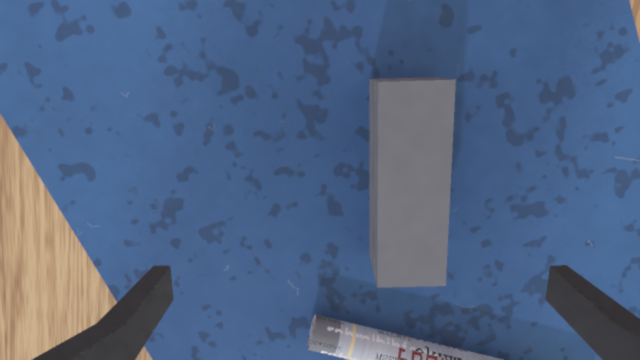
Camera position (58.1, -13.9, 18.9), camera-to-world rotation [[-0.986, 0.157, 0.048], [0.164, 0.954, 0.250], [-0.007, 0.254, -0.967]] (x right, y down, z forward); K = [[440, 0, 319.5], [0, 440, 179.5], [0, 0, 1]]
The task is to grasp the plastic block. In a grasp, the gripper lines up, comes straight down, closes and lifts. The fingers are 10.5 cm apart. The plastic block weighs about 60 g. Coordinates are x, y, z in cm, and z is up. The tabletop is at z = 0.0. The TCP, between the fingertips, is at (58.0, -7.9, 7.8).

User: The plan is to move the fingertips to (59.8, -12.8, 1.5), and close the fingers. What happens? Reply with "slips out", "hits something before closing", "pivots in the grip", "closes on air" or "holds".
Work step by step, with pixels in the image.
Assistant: Open fingertips: (149, 102) and (418, 101)
Their height above the table: 1.5 cm
Way in: a finger hits the plastic block at (440, 89).
Answer: hits something before closing

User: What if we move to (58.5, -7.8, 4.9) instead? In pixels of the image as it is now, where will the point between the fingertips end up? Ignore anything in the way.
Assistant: (338, 248)

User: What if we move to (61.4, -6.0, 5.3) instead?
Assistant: (265, 311)

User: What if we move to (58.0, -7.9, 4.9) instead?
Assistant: (352, 242)
